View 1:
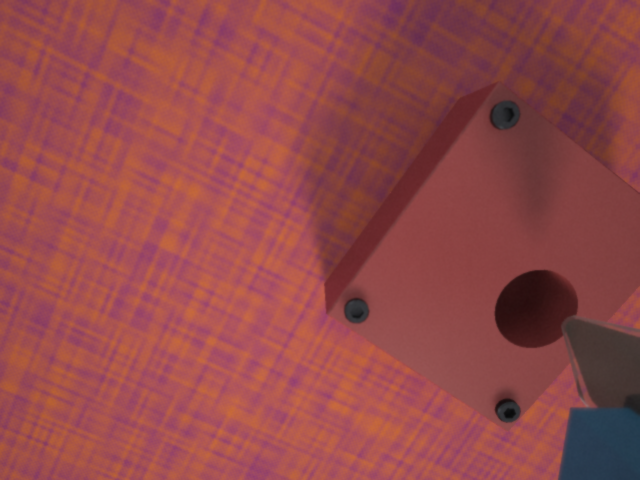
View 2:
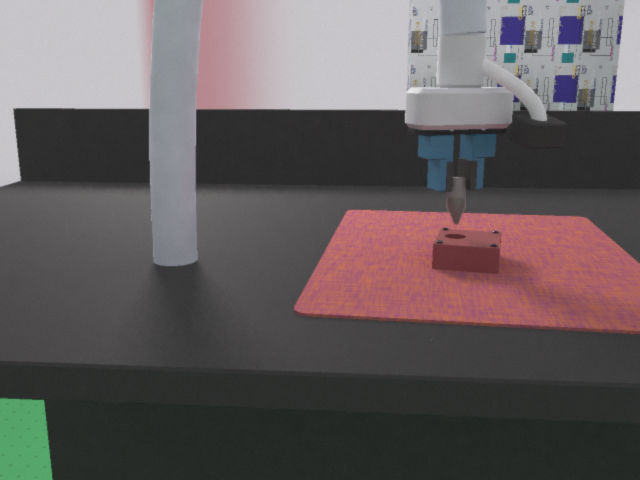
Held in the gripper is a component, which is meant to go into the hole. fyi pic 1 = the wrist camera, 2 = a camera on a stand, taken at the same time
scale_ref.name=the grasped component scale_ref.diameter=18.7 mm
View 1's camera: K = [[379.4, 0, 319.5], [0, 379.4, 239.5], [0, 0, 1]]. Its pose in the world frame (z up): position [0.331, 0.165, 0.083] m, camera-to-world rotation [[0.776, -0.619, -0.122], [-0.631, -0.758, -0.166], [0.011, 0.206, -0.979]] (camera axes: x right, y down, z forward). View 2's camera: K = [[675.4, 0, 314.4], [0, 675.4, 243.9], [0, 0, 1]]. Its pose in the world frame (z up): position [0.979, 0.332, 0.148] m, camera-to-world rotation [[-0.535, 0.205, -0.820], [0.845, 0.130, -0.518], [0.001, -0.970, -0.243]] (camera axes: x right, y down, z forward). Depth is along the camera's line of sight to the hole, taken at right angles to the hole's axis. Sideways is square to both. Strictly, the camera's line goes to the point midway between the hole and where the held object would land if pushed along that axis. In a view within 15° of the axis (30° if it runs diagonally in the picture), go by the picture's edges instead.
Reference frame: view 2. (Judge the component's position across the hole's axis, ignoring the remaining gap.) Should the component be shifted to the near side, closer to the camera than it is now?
No

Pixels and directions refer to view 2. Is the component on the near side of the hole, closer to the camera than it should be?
Yes

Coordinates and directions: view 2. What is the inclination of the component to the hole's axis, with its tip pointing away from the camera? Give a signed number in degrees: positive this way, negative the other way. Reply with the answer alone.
-7

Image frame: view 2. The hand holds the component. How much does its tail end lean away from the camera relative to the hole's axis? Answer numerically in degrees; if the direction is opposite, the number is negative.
7

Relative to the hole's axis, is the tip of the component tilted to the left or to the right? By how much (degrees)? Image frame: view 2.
3° right
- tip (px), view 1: (572, 324)
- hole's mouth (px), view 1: (536, 309)
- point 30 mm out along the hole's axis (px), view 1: (631, 374)
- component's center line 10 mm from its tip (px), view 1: (603, 352)
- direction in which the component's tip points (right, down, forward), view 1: [0.00, -0.34, 0.94]
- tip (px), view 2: (456, 224)
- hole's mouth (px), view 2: (455, 236)
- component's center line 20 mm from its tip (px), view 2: (456, 204)
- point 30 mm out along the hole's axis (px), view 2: (457, 206)
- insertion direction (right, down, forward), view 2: [0.00, 0.97, 0.24]
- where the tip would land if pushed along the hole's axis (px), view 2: (455, 236)
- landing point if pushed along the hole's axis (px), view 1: (539, 304)
